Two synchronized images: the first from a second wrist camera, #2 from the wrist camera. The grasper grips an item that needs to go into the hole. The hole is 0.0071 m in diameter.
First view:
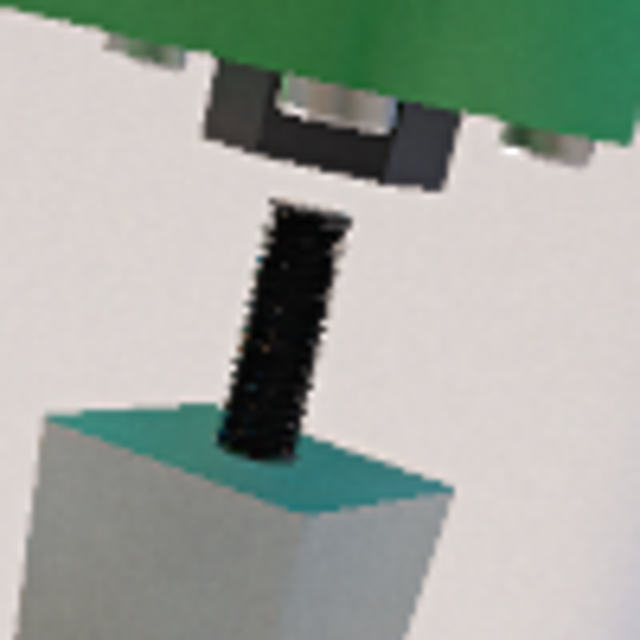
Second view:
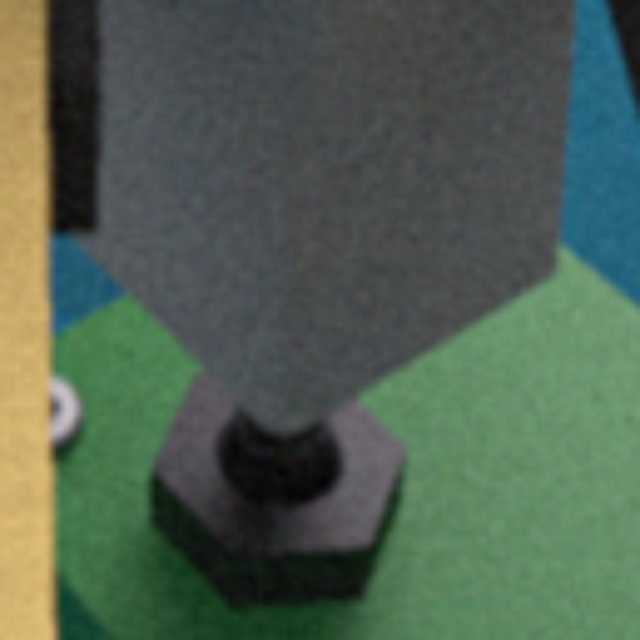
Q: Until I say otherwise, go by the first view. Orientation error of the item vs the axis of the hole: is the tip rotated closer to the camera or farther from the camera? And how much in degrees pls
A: 0°
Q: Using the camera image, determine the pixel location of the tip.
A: (311, 207)
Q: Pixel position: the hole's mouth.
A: (321, 165)
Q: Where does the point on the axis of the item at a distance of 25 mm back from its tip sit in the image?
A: (227, 570)
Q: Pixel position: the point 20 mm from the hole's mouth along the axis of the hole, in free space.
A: (251, 465)
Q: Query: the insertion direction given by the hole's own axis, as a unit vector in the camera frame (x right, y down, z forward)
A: [0.20, -0.91, -0.37]
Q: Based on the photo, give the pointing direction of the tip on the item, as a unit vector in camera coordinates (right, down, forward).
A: [0.20, -0.91, -0.37]
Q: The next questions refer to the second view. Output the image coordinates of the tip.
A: (281, 426)
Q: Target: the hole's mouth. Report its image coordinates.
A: (279, 455)
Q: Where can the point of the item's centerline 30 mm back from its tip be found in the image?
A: (311, 56)
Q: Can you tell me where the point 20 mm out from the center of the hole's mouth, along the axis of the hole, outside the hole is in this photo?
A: (298, 221)
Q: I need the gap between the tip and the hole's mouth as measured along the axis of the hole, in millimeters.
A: 3 mm
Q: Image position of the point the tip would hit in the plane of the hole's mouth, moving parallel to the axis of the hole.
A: (279, 455)
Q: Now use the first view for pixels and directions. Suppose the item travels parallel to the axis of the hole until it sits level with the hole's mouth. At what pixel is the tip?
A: (321, 165)
